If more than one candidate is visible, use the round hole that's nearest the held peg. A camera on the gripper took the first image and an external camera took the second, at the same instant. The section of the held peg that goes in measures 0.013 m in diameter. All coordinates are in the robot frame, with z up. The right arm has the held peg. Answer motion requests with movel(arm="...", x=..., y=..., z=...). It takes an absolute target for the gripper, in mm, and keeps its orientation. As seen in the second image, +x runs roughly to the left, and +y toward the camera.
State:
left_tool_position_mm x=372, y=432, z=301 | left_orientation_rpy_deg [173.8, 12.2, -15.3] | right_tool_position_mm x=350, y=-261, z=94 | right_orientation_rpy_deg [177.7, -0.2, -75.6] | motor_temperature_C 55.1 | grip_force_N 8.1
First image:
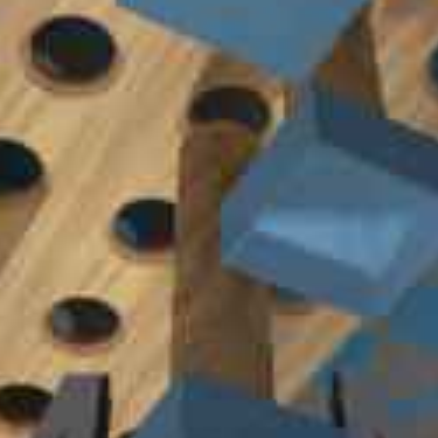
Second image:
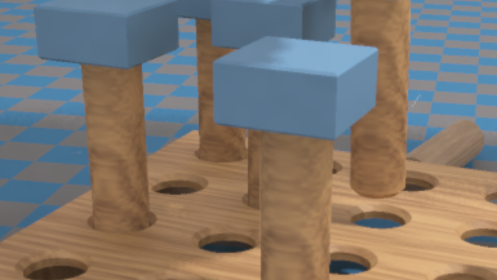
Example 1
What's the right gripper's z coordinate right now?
94 mm
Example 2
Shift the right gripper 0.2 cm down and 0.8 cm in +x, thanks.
movel(arm="right", x=358, y=-261, z=92)
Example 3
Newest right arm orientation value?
[177.7, -0.2, -75.6]
